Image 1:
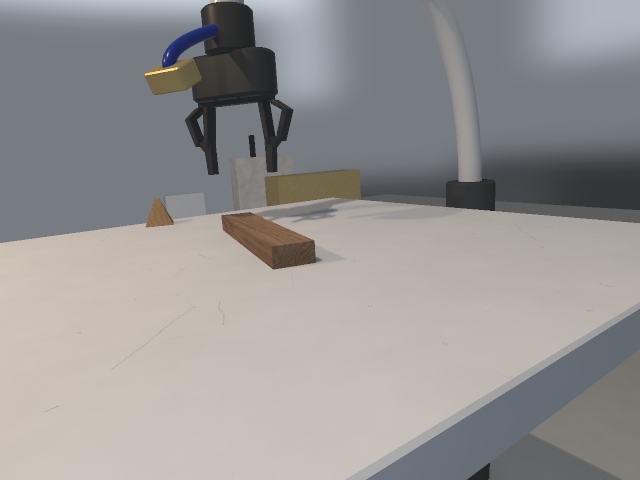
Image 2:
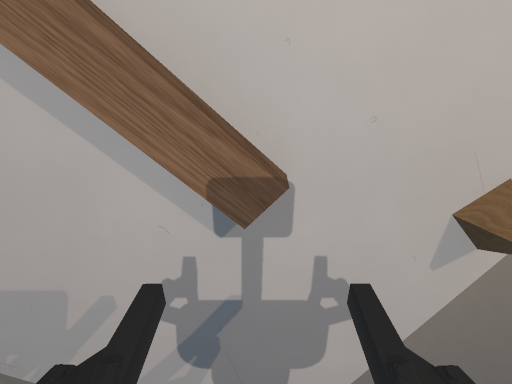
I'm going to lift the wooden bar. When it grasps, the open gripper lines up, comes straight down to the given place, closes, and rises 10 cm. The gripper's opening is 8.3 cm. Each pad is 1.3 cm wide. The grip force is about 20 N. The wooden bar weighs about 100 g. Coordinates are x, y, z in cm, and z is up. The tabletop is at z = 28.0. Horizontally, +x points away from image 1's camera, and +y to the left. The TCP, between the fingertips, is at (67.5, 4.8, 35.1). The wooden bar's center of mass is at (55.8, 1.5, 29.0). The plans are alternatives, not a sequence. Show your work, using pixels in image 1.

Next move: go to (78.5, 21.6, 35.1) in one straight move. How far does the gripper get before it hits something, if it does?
Path of the gripper's tip: (242, 173) to (147, 176)
Height above the table: 7.1 cm to 7.1 cm
Nothing is in the way.
Answer: All the way

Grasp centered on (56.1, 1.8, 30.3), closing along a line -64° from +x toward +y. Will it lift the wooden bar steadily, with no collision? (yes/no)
Open fingertips: (217, 226) and (291, 217)
Their height above the table: 2.3 cm
Way in: clear.
Between the pads: nothing. They close 0.3 cm short of it.
Answer: no

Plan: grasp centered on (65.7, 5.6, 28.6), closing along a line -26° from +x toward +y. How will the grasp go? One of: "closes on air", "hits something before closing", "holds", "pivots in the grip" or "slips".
Open fingertips: (218, 230) and (256, 219)
Their height above the table: 0.6 cm
Way in: clear.
The fingers overlap it by 1.4 cm from their tips.
They meet a corner or a slope.
That's too steep for friction to hold.
Answer: slips

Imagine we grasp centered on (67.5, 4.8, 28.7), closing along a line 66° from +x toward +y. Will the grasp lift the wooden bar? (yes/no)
Open fingertips: (221, 221) and (273, 222)
Their height above the table: 0.7 cm
Way in: clear.
The fingers overlap it by 1.3 cm from their tips.
They only catch its edge, so the first finger pushes it aside.
Answer: no

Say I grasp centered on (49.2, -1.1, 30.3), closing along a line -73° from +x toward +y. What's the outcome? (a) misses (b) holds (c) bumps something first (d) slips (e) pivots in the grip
Open fingertips: (231, 237) and (319, 227)
Their height above the table: 2.3 cm
Way in: clear.
Between the pads: nothing. They close 0.3 cm short of it.
Answer: a
